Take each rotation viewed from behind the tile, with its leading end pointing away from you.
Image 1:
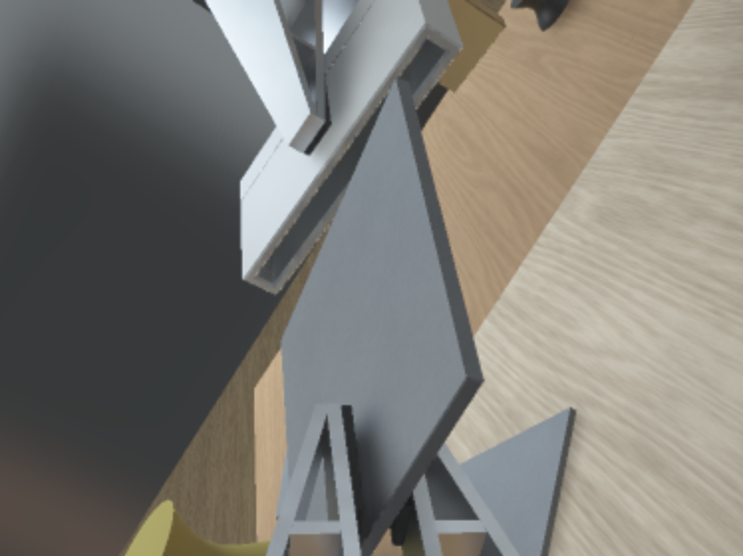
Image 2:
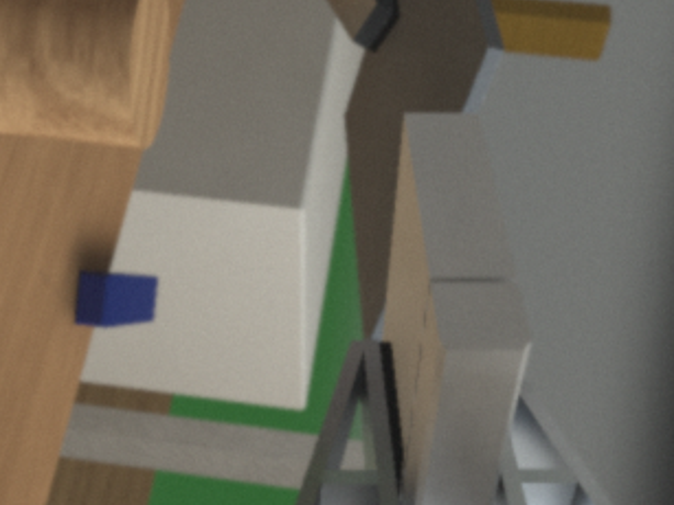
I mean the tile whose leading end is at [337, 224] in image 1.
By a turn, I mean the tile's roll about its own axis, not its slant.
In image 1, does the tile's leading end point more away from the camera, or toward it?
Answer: away
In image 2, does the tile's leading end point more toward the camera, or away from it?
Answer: toward
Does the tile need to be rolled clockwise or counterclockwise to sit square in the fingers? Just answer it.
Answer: counterclockwise
